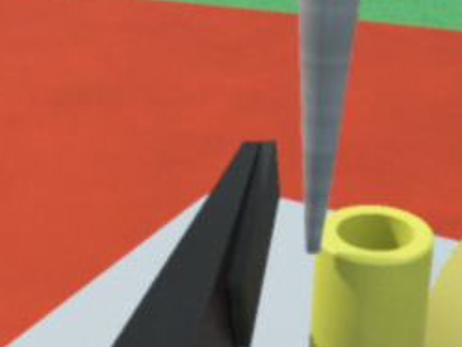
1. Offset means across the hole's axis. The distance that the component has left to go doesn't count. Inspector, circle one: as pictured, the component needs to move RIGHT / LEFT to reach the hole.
Right
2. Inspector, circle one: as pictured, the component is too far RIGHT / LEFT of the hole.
Left
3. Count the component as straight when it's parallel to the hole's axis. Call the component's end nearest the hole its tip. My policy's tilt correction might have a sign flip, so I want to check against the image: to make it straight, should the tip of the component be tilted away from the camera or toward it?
The tip should be tilted away from the camera.
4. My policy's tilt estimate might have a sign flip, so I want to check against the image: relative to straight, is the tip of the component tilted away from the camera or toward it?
The tip is tilted toward the camera.
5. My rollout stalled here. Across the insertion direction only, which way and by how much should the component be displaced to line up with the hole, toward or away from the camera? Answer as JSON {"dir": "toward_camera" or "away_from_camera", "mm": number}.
{"dir": "away_from_camera", "mm": 6}
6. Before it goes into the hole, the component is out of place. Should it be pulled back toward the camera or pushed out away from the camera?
Pushed out
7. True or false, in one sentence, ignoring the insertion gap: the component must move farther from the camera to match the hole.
True, it must move farther from the camera.
